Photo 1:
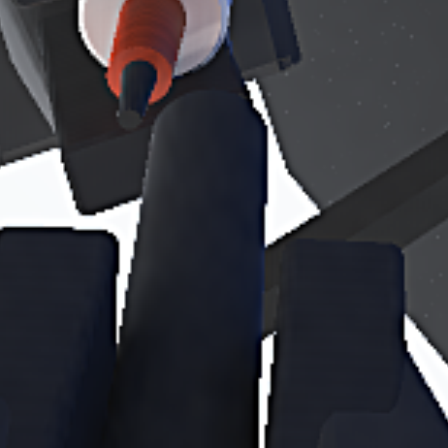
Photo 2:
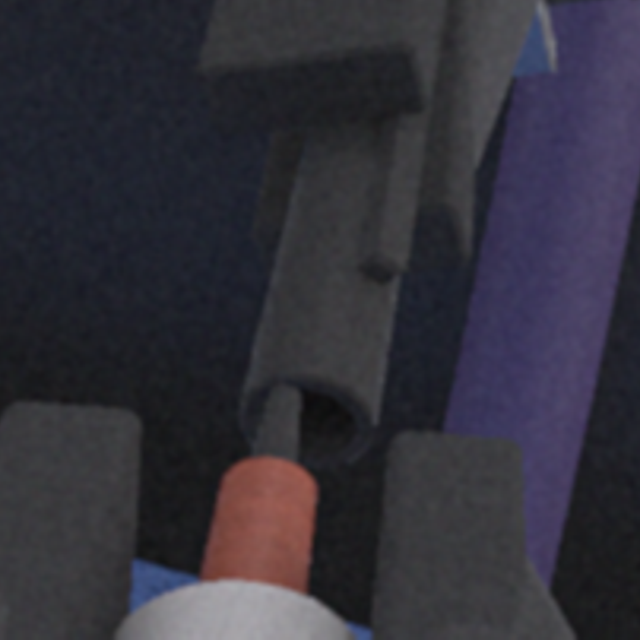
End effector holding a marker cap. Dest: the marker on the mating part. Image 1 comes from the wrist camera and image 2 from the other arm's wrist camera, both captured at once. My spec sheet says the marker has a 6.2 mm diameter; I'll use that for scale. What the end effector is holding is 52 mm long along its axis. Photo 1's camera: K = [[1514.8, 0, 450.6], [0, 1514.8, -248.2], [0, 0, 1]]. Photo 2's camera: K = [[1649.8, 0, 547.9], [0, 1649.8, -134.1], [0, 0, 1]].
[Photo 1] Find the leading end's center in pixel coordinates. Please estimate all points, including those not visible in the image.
(210, 138)
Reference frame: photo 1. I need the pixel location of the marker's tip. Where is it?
(129, 119)
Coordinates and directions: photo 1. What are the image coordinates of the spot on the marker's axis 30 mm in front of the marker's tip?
(72, 367)
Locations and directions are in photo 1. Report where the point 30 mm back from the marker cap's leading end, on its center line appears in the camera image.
(183, 413)
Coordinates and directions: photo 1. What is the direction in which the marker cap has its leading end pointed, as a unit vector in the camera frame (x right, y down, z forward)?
[-0.09, -0.32, 0.94]
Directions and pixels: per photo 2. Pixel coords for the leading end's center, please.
(306, 425)
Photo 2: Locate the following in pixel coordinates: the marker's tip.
(284, 394)
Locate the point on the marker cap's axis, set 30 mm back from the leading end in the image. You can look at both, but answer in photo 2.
(363, 140)
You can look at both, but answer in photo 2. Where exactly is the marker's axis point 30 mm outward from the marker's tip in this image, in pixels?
(333, 100)
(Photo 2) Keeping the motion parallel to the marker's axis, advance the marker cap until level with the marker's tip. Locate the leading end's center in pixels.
(300, 466)
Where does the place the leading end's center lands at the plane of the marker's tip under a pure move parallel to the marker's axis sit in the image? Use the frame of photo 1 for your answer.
(213, 116)
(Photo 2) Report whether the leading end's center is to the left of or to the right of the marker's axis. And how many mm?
Right, 1.7 mm
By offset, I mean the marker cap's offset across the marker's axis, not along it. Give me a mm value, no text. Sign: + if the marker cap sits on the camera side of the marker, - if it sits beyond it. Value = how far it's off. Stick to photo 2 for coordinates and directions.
-6.6
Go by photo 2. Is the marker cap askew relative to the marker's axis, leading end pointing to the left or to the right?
Left
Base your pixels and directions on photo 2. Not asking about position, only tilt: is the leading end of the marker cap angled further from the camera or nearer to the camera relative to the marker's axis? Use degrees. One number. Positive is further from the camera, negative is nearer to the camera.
0
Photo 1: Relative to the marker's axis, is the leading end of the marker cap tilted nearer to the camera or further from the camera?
Nearer
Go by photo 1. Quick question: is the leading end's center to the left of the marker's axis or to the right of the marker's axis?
Right
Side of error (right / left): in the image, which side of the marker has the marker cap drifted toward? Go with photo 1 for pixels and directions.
Right
